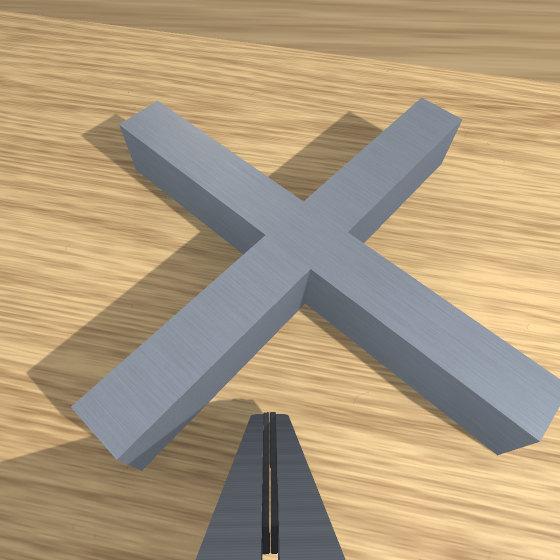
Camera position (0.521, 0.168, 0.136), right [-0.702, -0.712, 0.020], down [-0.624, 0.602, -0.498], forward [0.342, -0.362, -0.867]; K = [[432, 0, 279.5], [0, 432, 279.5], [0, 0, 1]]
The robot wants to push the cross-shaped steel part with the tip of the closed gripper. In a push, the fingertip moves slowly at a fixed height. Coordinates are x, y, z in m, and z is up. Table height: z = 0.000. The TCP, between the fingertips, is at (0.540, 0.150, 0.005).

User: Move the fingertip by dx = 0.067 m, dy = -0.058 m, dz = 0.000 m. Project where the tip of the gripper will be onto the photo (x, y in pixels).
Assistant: (257, 193)

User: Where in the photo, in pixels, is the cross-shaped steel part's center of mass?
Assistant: (304, 253)

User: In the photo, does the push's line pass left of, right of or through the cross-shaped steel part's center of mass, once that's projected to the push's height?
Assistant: Left of it

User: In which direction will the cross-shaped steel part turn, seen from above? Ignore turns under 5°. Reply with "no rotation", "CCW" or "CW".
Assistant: CW

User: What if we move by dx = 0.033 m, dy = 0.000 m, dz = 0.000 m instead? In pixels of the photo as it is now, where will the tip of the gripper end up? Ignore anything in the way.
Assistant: (197, 348)

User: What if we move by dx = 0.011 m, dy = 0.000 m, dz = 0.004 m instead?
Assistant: (243, 394)
